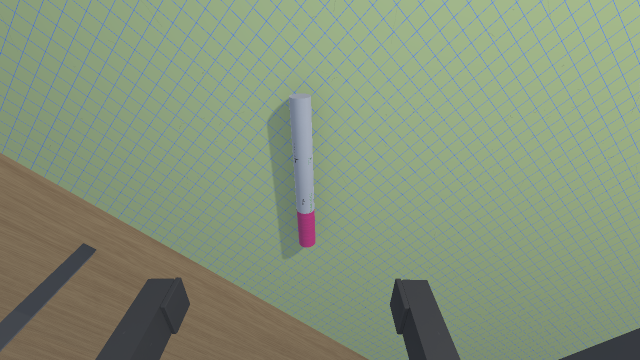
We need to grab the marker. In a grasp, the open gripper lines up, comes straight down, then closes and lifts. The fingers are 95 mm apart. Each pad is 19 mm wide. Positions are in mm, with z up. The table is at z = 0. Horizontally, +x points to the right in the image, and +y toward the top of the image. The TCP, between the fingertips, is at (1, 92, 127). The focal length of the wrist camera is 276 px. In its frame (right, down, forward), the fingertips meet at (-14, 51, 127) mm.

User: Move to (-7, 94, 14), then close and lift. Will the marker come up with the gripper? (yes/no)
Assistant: no

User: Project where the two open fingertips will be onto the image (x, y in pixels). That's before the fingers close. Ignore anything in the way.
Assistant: (233, 170) and (350, 171)

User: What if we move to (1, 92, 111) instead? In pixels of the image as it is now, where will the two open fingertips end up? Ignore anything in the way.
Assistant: (199, 263) and (384, 264)

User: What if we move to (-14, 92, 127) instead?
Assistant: (154, 290) and (361, 291)

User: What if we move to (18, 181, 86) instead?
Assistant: (214, 70) and (437, 73)

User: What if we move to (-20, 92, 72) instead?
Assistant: (188, 217) and (338, 218)

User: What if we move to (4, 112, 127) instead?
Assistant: (181, 258) and (405, 259)

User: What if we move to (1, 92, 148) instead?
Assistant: (164, 336) and (404, 336)

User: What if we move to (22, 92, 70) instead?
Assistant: (255, 214) and (404, 215)
